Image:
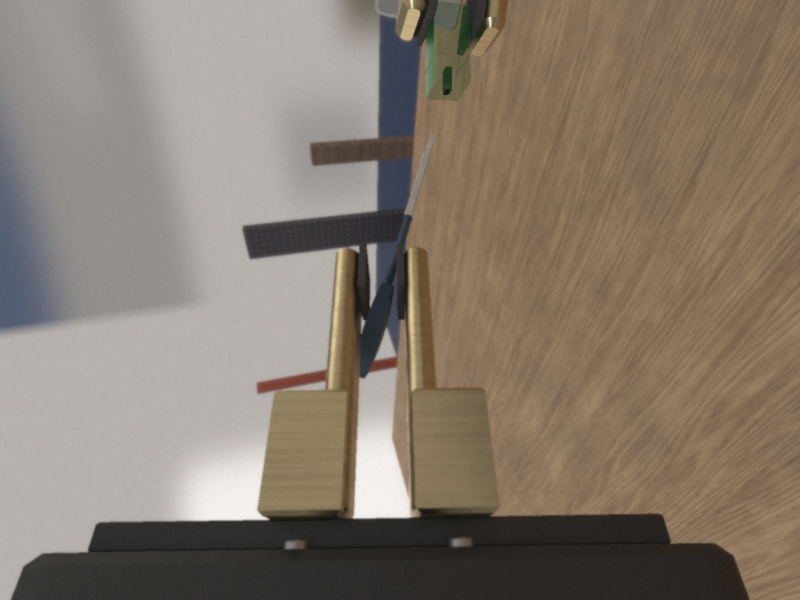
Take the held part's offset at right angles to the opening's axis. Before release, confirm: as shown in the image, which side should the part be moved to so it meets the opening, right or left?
Right
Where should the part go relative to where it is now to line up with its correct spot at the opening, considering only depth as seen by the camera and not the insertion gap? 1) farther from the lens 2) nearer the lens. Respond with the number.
2
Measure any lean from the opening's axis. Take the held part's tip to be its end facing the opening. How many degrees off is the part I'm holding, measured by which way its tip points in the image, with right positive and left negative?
17°
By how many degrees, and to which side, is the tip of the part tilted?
17° to the right
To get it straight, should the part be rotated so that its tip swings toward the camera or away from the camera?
Toward the camera
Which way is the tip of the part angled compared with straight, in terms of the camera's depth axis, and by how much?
Away from the camera, 4°
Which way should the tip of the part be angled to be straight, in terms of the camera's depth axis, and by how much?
Toward the camera, 4°
